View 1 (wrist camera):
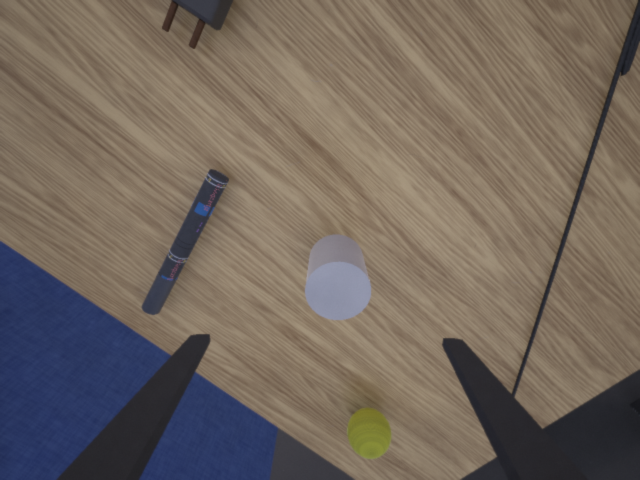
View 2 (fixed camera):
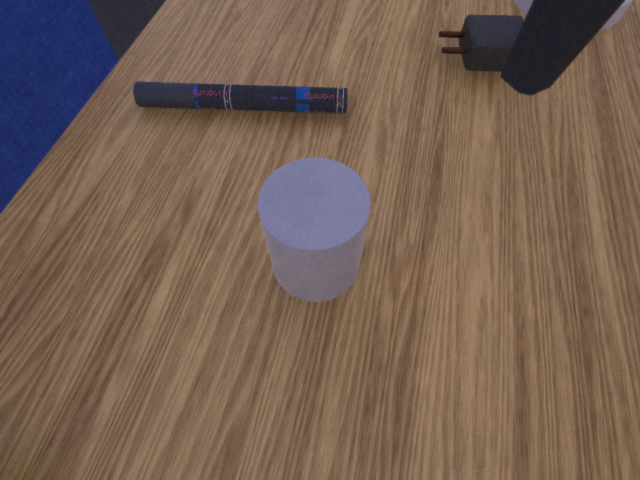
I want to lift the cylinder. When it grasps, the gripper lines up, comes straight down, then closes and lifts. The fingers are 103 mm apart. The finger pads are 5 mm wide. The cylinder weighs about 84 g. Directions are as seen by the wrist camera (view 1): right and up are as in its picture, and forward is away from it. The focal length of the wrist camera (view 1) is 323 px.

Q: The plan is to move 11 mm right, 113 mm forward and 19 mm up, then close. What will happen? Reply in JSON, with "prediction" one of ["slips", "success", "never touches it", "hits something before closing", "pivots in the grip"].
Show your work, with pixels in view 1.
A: Open fingertips: (271, 270) and (401, 271)
Their height above the table: 23 mm
Way in: clear.
The fingers overlap it by 33 mm from their tips.
Width at the pads: 45 mm
Once gripped, the pads press on it head-on.
Weight: about 84 g
Center of mass: (336, 274), 0 mm horizontally from the middle of where it's gripped
The pads can hold that.
Answer: {"prediction": "success"}

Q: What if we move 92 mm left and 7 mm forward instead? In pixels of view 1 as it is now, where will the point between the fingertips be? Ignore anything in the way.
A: (127, 334)

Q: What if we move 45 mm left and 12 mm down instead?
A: (223, 367)

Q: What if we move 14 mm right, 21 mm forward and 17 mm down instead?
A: (351, 361)

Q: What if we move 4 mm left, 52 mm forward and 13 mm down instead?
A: (318, 334)
